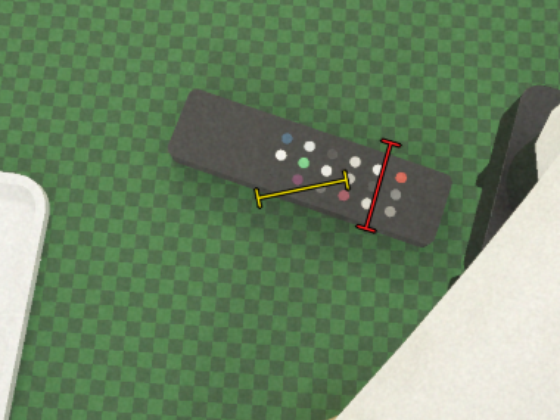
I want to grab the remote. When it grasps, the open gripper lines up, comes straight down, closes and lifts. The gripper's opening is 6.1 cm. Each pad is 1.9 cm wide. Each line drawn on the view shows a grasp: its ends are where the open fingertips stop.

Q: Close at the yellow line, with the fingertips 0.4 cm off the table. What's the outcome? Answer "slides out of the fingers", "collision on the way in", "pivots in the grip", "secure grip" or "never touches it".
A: collision on the way in
